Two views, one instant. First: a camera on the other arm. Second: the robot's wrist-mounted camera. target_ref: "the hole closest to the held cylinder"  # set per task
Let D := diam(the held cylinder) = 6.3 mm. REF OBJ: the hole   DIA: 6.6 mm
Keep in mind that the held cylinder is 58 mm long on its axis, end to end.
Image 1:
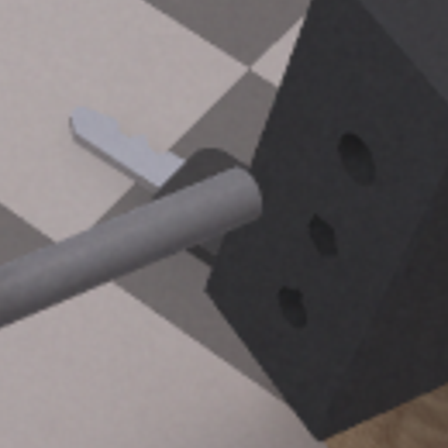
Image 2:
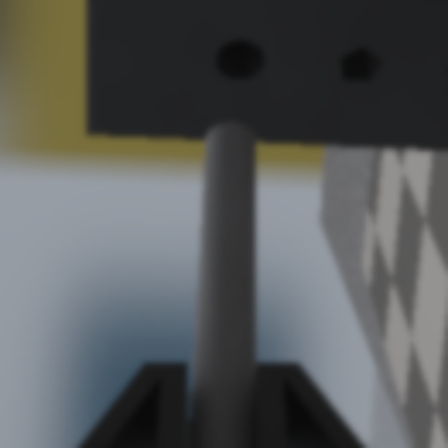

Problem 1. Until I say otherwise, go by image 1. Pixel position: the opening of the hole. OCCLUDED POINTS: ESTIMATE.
(356, 159)

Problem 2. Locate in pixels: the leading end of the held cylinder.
(244, 193)

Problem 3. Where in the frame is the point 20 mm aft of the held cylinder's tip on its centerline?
(96, 256)

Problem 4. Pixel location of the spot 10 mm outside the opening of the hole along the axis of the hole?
(284, 190)

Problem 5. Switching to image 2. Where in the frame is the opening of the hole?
(239, 60)

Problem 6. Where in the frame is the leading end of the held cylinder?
(231, 142)

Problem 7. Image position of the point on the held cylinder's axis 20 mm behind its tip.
(227, 265)

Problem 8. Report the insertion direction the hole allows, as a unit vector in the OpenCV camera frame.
[0.00, -0.61, 0.79]

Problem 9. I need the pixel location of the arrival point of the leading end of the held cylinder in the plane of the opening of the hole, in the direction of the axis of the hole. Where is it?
(230, 65)

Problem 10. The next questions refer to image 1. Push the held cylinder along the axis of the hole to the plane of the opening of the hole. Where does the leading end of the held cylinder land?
(354, 147)

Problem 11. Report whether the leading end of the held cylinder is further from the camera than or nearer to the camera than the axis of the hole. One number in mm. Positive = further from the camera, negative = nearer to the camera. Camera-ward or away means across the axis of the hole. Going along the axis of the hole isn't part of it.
-0.6

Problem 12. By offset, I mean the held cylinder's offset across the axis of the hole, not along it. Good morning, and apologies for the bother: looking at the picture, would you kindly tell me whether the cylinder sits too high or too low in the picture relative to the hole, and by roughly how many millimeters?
Too high, by 1.4 mm

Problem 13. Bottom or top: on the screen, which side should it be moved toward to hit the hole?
bottom

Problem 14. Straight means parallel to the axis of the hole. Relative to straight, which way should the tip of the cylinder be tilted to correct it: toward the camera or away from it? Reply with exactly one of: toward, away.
toward

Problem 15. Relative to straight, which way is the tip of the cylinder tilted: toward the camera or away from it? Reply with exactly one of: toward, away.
away

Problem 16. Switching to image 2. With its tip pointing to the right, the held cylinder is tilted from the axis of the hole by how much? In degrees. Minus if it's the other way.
+1

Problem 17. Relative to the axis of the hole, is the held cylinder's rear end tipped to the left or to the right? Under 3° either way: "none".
none

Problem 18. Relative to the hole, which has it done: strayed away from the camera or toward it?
away

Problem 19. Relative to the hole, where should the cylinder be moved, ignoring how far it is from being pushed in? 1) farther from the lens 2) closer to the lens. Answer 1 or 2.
2
